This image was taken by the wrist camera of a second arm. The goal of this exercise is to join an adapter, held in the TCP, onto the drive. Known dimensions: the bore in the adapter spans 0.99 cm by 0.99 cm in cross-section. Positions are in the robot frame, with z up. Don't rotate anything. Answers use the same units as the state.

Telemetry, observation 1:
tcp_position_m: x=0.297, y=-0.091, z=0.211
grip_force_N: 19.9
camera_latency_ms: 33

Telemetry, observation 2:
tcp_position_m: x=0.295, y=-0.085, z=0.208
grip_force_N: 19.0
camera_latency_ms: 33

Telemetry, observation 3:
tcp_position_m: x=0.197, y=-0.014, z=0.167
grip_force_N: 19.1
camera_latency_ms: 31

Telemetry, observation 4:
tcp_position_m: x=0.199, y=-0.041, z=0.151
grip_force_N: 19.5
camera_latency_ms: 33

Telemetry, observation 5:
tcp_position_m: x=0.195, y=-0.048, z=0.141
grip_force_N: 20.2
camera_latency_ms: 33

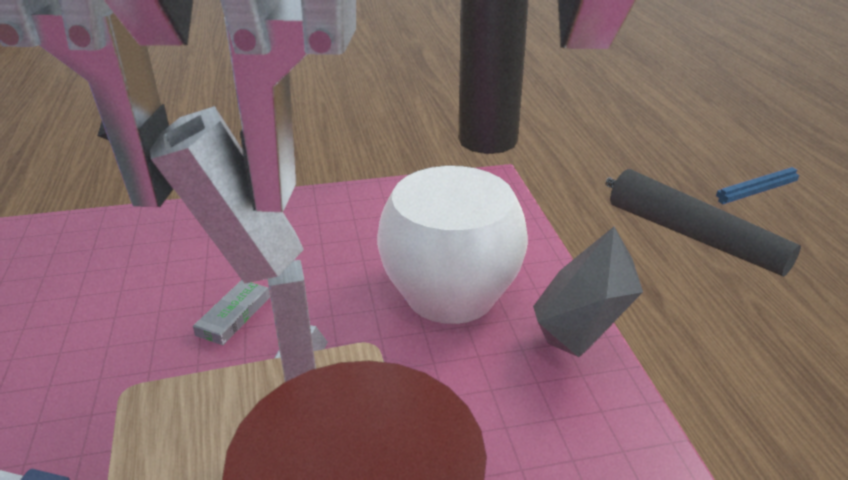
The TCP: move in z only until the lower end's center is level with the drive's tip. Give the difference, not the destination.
x=0.000, y=0.000, z=-0.006
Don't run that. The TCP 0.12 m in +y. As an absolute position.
x=0.195, y=0.072, z=0.141
